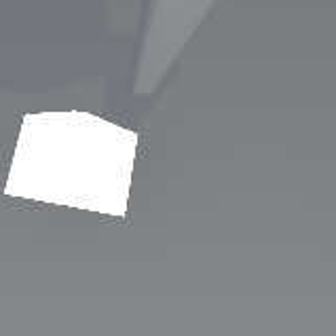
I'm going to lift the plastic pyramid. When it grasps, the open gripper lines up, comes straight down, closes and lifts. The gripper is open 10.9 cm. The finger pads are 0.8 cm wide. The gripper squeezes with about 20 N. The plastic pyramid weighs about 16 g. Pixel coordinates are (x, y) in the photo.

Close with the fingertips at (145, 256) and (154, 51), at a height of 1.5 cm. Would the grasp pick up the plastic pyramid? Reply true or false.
false
